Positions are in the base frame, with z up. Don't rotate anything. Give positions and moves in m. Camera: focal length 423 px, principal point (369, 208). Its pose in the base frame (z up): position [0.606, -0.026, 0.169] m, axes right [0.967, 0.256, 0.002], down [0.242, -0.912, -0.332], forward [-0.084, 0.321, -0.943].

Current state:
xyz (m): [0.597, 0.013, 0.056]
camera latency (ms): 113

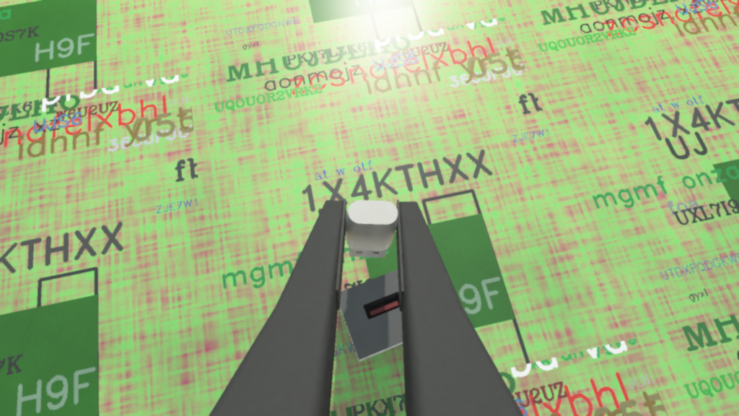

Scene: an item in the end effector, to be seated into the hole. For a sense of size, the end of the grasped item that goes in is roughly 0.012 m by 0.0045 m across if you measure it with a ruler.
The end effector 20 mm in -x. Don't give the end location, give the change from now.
[-0.020, 0.000, 0.000]
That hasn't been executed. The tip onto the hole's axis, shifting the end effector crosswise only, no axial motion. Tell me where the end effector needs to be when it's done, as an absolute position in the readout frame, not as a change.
[0.607, -0.003, 0.056]
